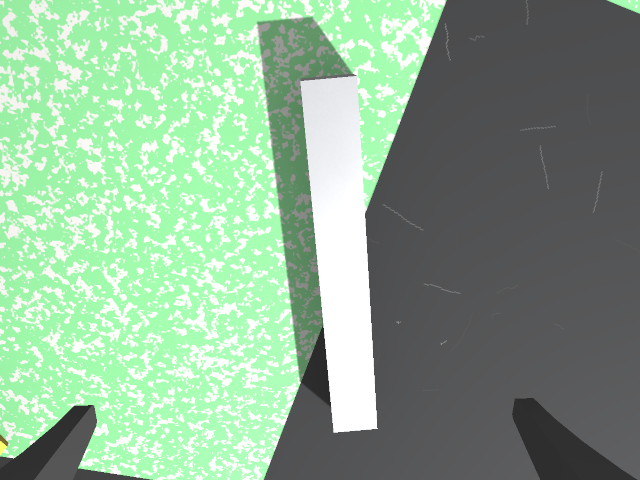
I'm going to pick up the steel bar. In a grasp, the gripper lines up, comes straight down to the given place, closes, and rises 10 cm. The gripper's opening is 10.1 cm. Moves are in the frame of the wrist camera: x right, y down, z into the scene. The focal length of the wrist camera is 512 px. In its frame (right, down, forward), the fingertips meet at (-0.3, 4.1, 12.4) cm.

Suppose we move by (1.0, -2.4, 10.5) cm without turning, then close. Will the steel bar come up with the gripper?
No.

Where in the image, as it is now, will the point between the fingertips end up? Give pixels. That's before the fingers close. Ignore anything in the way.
(336, 278)

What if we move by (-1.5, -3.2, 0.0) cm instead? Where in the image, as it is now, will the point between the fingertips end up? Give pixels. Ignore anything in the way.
(243, 278)

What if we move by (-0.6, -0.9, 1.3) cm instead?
(284, 359)

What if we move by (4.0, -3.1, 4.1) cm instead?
(434, 271)

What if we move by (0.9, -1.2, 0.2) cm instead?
(344, 359)

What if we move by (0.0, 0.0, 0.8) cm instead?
(307, 399)

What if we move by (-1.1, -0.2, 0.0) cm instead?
(260, 401)

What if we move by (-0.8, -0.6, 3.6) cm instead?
(284, 353)
